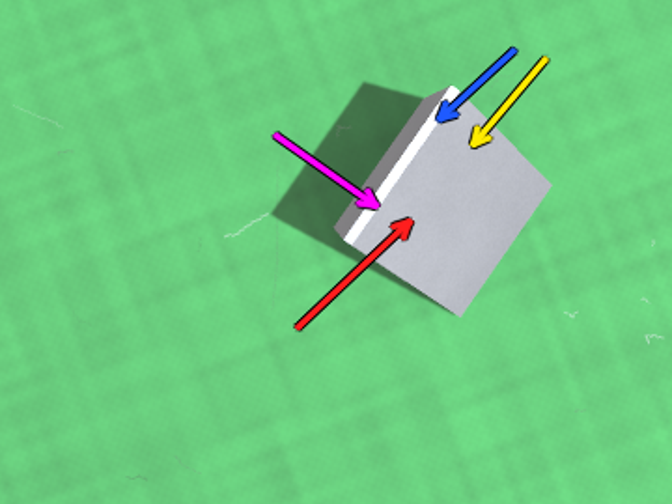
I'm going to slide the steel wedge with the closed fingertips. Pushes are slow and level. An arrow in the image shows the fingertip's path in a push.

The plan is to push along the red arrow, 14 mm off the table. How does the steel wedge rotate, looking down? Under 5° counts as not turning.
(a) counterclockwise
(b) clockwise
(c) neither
c
